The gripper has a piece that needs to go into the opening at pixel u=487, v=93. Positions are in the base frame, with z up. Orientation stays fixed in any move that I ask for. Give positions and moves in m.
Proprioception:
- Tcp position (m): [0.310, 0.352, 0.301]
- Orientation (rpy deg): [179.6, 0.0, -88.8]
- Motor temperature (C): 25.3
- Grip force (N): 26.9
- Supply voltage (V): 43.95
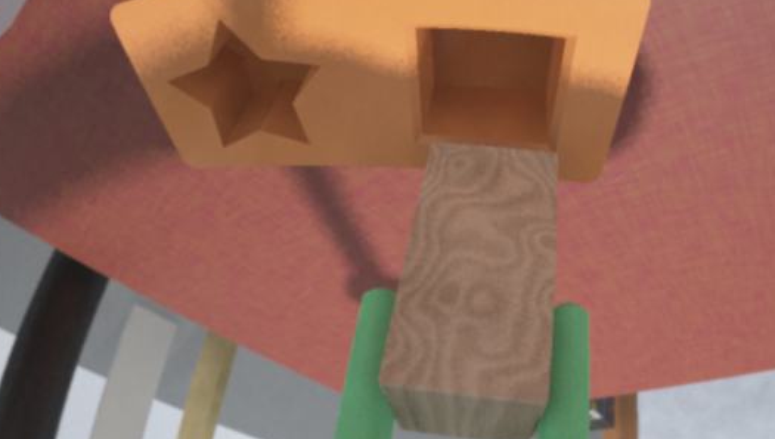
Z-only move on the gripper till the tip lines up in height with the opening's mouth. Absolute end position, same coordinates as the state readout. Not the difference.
[0.310, 0.352, 0.295]
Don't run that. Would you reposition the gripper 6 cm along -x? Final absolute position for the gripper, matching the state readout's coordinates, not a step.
[0.250, 0.352, 0.301]
